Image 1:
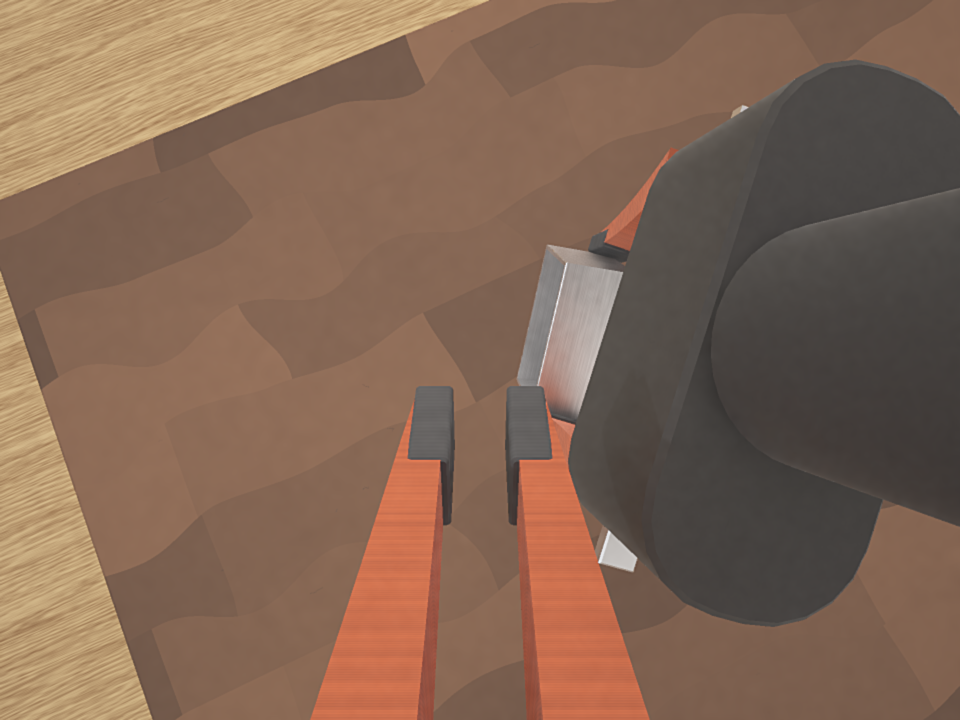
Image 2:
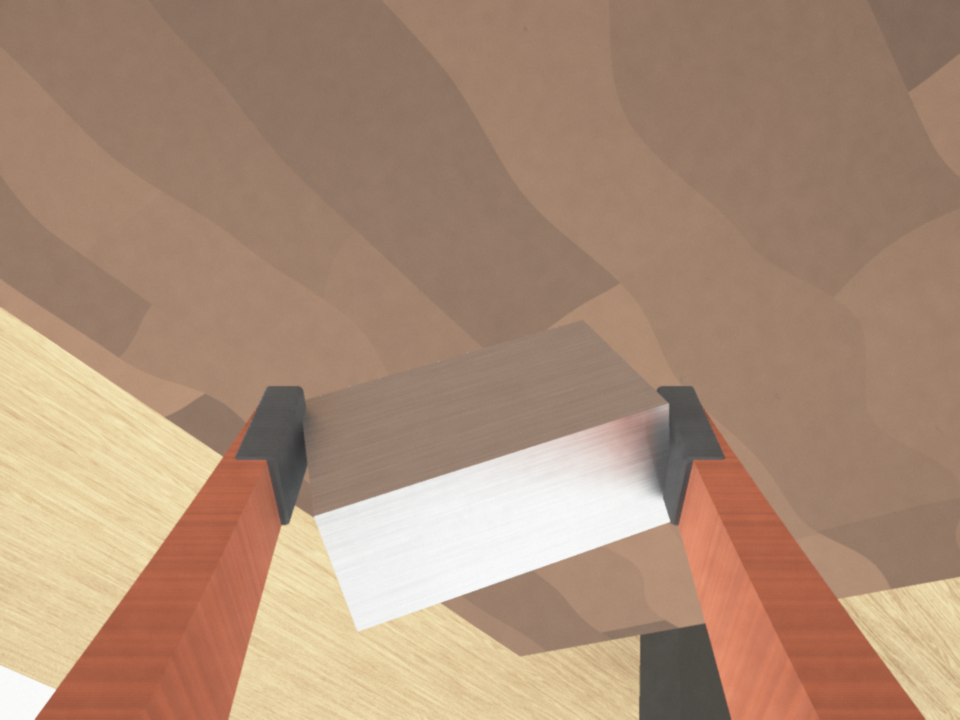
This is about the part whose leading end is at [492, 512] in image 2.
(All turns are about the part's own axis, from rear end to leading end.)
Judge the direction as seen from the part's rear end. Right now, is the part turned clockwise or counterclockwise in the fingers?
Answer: counterclockwise
